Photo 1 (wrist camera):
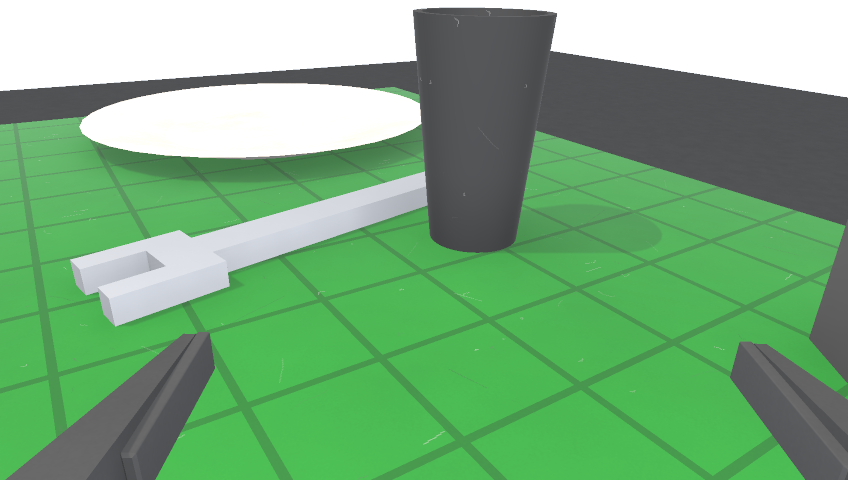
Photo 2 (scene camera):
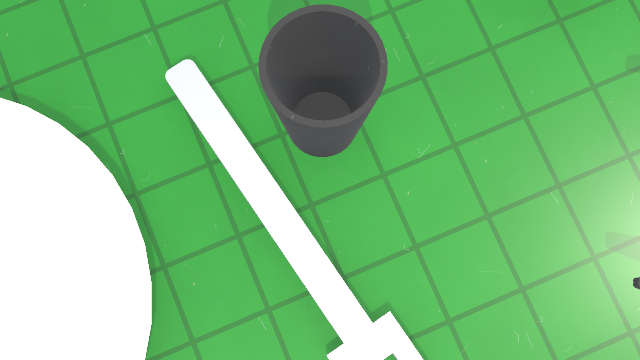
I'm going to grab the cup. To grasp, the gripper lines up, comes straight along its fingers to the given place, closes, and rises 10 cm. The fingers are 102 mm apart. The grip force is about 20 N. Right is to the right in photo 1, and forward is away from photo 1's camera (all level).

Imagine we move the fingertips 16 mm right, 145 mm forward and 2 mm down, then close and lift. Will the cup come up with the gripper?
No.
